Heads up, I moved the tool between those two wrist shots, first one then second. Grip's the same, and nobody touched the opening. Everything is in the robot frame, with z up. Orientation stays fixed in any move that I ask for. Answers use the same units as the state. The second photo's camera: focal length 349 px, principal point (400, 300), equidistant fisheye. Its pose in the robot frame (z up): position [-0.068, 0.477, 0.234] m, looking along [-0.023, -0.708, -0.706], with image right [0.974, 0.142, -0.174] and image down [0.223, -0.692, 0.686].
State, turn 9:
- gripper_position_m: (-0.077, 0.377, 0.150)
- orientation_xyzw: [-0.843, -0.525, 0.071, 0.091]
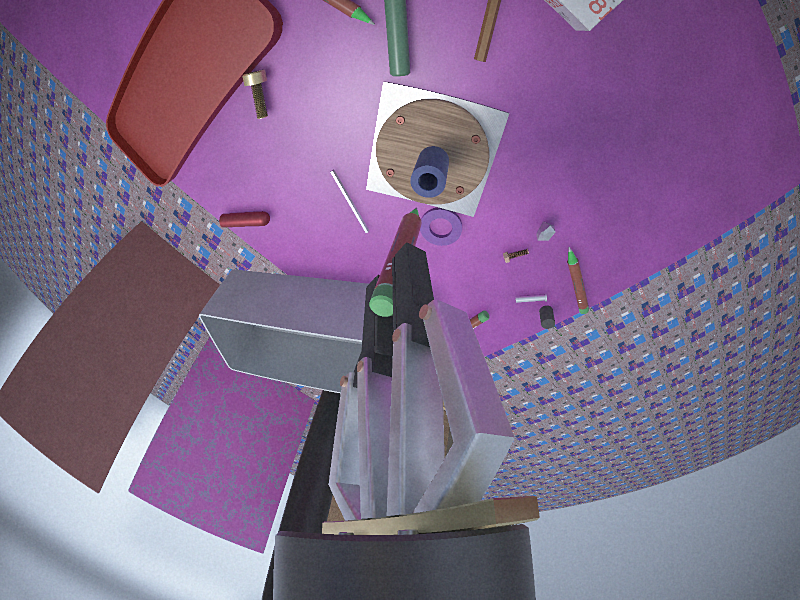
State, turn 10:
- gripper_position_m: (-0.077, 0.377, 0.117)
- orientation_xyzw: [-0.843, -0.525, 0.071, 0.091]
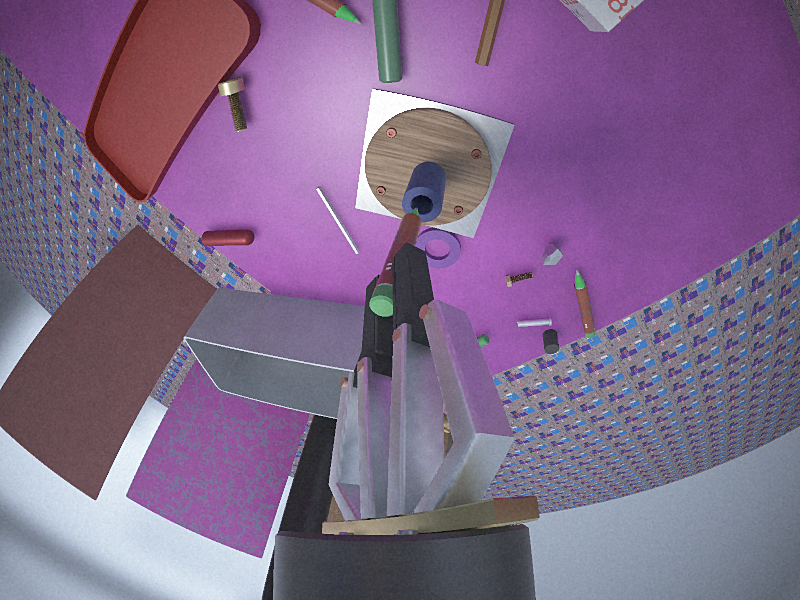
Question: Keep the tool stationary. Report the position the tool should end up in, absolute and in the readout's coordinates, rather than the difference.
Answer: (-0.077, 0.377, 0.117)

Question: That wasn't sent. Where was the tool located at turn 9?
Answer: (-0.077, 0.377, 0.150)
